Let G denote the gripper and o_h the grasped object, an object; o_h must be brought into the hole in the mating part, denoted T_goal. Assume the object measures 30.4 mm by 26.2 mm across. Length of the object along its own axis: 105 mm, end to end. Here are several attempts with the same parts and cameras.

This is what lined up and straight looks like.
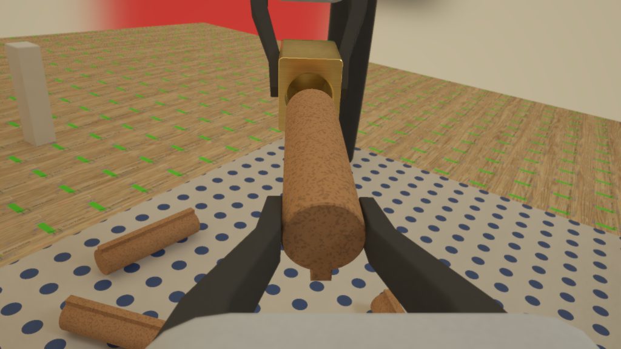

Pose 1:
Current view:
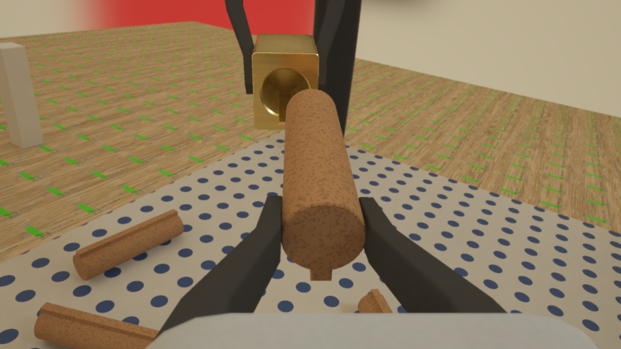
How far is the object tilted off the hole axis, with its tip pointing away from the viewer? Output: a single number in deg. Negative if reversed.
0
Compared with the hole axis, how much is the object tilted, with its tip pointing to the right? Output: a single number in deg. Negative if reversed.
+1
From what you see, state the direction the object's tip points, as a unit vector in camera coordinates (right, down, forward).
[-0.04, -0.49, 0.87]
